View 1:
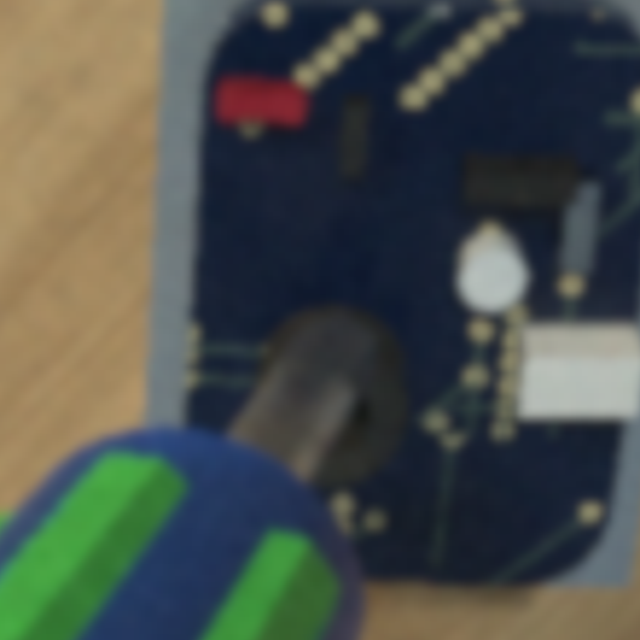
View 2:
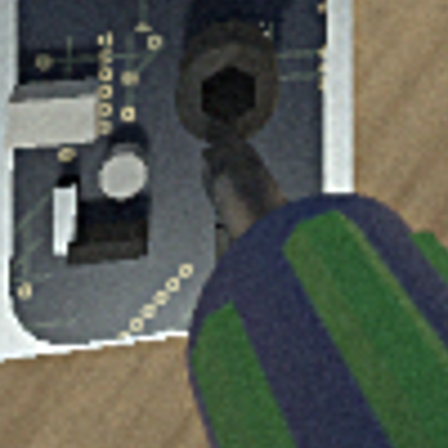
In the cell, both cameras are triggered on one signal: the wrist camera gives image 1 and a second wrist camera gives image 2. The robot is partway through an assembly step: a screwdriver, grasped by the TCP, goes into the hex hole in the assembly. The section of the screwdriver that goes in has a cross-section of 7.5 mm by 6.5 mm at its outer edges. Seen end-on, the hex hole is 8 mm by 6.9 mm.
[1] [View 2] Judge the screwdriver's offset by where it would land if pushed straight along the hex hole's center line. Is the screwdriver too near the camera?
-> No
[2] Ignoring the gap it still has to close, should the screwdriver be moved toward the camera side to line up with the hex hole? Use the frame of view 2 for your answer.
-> Yes
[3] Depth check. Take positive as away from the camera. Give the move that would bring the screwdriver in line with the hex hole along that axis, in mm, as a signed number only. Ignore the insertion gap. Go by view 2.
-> -8
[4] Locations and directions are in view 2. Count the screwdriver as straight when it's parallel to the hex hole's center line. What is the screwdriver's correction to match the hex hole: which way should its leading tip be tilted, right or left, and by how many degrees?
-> Right, 13 degrees
